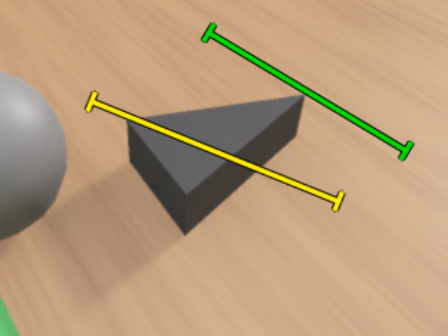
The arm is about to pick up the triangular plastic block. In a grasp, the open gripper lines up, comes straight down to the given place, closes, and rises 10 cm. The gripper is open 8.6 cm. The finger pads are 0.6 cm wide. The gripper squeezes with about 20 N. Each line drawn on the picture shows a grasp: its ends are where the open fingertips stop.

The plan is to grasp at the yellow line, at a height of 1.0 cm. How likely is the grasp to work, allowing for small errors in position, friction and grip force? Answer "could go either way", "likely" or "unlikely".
likely
